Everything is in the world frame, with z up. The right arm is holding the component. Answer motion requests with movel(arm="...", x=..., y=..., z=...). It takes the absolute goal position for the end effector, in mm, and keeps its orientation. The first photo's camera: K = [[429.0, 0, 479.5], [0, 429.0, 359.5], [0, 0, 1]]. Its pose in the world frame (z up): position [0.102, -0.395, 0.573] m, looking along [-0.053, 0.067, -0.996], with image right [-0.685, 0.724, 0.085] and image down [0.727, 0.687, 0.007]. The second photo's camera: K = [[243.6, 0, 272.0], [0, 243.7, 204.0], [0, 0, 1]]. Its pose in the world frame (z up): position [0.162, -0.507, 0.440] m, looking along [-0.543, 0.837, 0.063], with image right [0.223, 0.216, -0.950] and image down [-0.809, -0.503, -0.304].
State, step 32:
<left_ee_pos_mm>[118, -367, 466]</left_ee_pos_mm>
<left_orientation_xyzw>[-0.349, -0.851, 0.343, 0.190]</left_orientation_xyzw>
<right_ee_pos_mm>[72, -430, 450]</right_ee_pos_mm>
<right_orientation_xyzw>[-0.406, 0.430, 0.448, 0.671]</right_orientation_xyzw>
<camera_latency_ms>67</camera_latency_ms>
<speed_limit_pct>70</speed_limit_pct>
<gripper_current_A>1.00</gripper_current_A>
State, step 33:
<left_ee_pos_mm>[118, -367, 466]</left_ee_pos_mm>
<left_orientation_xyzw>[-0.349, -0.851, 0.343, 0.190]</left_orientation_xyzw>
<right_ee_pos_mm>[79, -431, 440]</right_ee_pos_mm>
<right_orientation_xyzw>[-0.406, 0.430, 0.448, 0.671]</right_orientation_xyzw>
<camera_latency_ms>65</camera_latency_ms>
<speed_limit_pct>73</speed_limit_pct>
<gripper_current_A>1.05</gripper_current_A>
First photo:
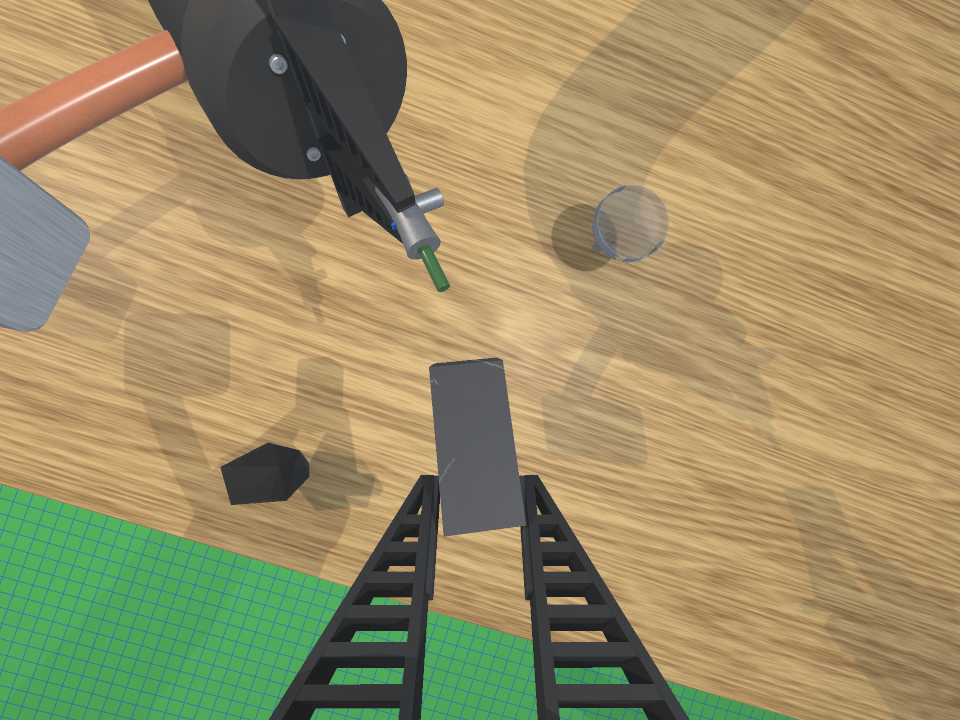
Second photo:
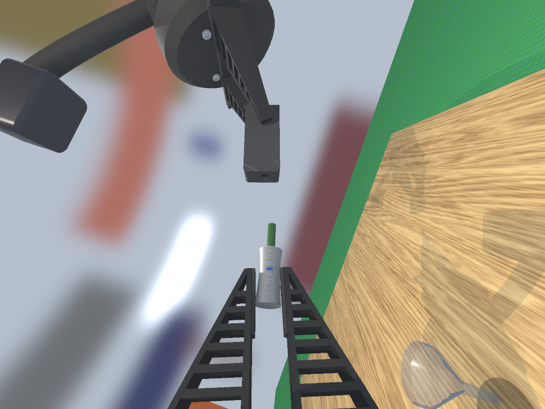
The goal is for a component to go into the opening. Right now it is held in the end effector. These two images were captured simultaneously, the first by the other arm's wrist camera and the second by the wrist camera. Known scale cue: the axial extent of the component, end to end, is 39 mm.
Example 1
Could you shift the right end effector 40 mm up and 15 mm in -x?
movel(arm="right", x=64, y=-431, z=480)

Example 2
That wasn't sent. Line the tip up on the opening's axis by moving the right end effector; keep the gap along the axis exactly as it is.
movel(arm="right", x=78, y=-431, z=444)

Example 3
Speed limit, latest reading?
73%

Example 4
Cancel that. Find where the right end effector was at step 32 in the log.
[72, -430, 450]
